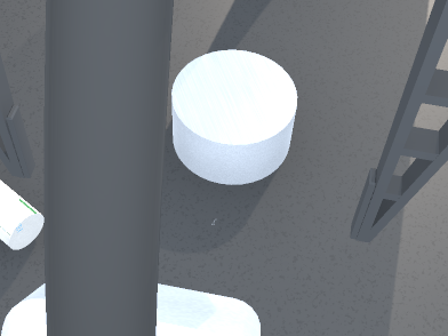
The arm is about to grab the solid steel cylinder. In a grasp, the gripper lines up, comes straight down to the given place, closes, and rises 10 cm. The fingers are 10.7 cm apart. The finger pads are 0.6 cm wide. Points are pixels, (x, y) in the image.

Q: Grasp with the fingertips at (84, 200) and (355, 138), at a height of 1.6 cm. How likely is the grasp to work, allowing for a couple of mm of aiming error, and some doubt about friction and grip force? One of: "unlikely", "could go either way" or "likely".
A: unlikely
